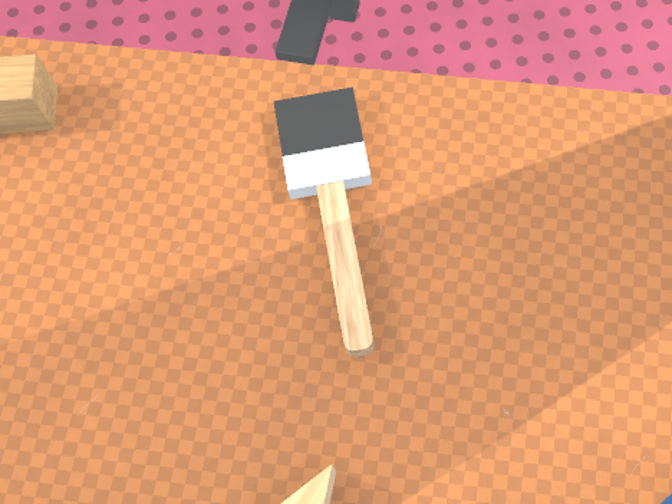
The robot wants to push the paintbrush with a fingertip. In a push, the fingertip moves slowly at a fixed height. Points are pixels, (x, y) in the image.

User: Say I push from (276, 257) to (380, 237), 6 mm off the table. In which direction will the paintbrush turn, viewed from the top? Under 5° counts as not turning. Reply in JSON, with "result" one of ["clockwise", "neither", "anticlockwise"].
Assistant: {"result": "anticlockwise"}
